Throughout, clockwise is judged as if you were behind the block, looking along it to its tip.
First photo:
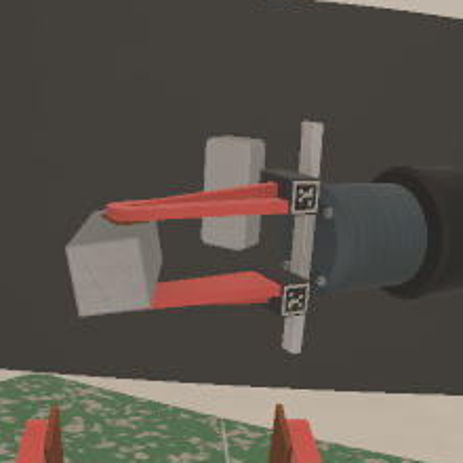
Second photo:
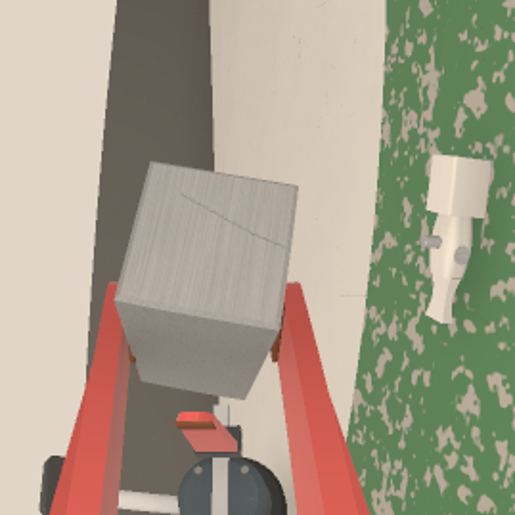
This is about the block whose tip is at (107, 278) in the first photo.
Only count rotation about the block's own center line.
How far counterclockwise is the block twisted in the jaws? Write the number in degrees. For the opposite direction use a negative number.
-11
